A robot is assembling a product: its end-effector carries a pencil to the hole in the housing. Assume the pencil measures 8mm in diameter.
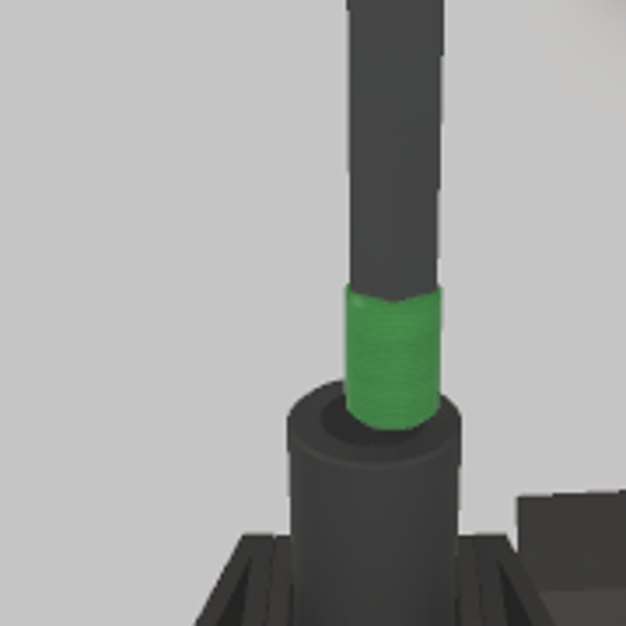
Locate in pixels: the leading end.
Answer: (392,412)
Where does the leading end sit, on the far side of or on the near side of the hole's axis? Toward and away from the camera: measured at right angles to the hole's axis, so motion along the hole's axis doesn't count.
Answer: Near side
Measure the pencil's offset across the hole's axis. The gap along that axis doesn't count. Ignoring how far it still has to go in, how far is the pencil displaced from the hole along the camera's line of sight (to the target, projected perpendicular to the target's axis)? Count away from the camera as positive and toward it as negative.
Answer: -3.2 mm
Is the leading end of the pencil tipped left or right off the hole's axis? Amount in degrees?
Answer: 0 degrees
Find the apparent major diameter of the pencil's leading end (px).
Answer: 70
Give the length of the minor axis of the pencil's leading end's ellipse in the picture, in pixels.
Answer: 36
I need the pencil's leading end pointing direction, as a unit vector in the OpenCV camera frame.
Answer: [0.00, 0.84, 0.55]
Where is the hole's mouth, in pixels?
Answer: (374,417)
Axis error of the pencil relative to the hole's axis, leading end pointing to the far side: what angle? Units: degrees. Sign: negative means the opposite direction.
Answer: 0
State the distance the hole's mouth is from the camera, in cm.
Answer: 12.8 cm
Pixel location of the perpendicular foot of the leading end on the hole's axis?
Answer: (374,393)
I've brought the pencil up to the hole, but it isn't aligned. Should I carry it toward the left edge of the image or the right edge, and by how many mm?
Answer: The left edge, 1.6 mm
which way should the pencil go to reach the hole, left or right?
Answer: left
